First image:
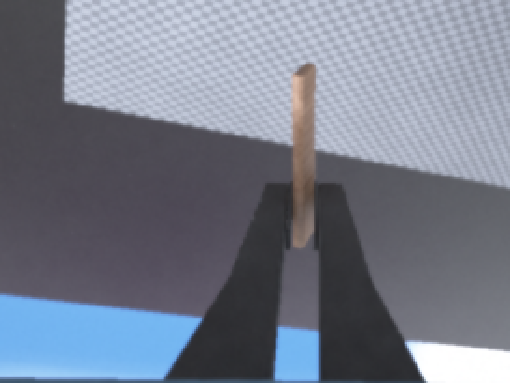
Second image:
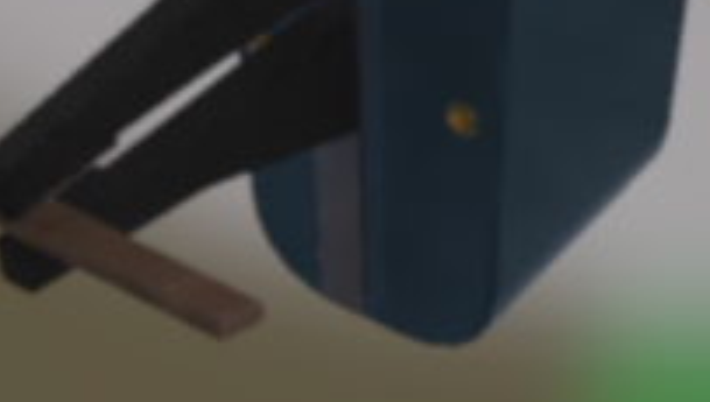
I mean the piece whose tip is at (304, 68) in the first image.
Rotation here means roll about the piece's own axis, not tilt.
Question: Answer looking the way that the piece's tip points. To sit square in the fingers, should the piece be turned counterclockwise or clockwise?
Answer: clockwise
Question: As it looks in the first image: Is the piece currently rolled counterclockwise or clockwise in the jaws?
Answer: clockwise
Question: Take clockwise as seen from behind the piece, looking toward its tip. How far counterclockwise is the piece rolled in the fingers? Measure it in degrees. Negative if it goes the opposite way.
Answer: 20
